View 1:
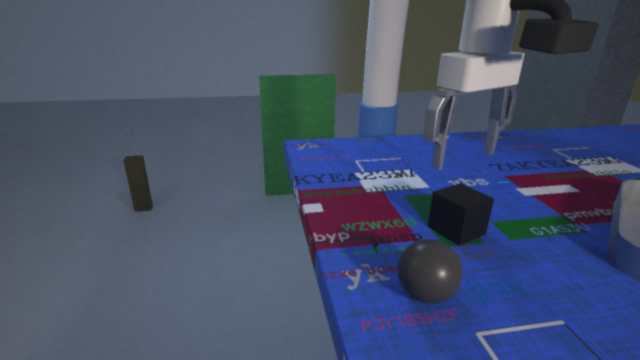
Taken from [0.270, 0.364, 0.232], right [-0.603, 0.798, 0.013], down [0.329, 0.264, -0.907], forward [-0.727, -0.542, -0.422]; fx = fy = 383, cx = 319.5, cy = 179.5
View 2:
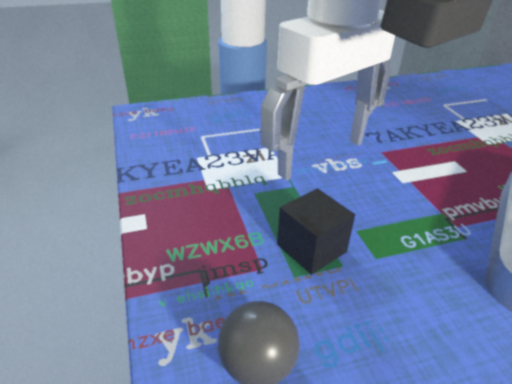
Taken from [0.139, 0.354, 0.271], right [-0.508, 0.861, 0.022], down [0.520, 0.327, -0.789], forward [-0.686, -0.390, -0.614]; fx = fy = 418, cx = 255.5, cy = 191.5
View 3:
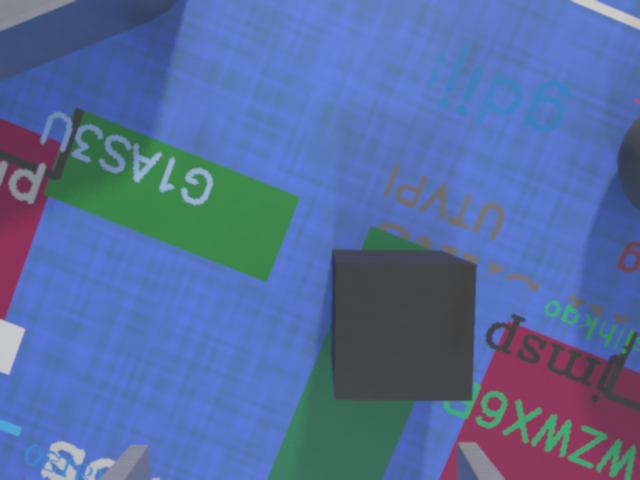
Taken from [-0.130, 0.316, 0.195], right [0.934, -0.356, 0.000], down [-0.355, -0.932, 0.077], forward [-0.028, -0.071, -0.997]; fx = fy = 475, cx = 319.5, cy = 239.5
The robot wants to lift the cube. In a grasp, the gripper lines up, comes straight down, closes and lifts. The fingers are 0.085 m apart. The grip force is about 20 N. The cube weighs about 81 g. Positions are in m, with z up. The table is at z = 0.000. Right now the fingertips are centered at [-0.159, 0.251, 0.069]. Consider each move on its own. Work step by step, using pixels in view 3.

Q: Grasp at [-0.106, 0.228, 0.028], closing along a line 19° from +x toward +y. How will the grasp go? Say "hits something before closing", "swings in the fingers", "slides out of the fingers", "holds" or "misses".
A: Open fingertips: [376, 479] and [560, 334]
Their height above the table: 0.028 m
Way in: clear.
Between the pads: nothing. They close 0.004 m to the side of it.
Answer: misses

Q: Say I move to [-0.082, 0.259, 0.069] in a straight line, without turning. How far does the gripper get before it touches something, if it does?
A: Path of the gripper's tip: [303, 462] to [560, 337]
Height above the table: 0.069 m to 0.069 m
Nothing is in the way.
Answer: All the way

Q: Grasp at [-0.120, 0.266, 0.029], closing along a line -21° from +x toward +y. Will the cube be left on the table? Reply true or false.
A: Open fingertips: [276, 323] and [515, 324]
Their height above the table: 0.029 m
Way in: clear.
The fingers overlap it by 0.016 m from their tips.
Width at the pads: 0.044 m
Once gripped, the pads press on it head-on.
Weight: about 81 g
Center of mass: [394, 316], 0.002 m horizontally from the middle of where it's gripped
The pads can hold that.
Answer: false
